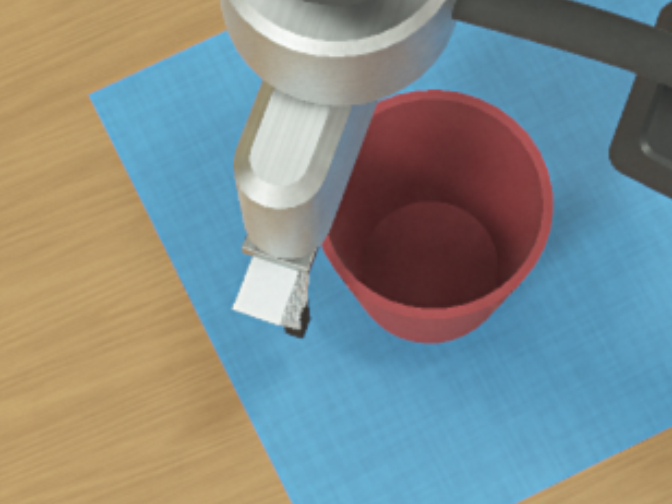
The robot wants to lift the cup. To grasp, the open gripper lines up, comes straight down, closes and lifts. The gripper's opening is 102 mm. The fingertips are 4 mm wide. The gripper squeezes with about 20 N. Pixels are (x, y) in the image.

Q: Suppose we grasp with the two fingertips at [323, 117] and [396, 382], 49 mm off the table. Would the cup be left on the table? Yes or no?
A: Yes
